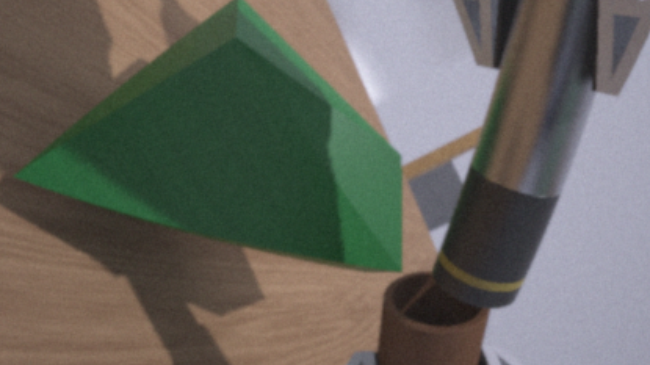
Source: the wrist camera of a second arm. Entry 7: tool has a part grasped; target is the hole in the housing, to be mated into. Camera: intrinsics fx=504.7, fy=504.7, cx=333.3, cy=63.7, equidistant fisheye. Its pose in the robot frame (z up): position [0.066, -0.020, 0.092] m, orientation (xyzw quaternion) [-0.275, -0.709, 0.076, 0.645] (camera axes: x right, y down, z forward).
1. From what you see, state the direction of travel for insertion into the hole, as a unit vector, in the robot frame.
[0.13, 0.85, -0.51]
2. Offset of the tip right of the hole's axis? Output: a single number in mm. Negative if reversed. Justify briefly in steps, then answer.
Tip at [474, 282], hole at [437, 298]
Gap along the axis ≈ 5.6 mm
Pushed straight in, it lands at [470, 304]
Its miss has a component of 33.1 px right
Scale that way ≈ 4.78 px/mm
Offset = 33.1 / 4.78 = 6.9 mm
Final answer: +6.9
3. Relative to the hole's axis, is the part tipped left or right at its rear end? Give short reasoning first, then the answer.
Tip at [474, 282]
50 mm back along its center line: [559, 40]
If it were straight, that would be at [508, 31]
The difference has a component of 53.1 px right
At about 5.58 px/mm, that's 53.1 / 5.58 = 9.5 mm
Its rear end leans asin(9.5 / 50) = 11° that way, so its tip points left
Final answer: Right
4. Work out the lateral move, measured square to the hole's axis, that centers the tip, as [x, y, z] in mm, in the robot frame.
[-2.6, -3.0, -5.7]
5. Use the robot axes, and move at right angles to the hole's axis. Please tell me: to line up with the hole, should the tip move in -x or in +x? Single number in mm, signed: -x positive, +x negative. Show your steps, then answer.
Move right ≈ -6.9 mm, along [0.29, 0.46, 0.84]
Move away from the camera ≈ 0.7 mm, along [-0.95, 0.26, 0.19]
x: -6.9 × 0.29 + 0.7 × -0.95 = -2.7 mm
Final answer: +2.7
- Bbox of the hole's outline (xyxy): [391, 274, 482, 326]
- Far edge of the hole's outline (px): [443, 274]
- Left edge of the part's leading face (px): [432, 269]
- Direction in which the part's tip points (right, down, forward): [-0.23, 0.96, 0.18]
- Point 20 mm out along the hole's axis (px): [450, 214]
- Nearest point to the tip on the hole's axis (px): [441, 276]
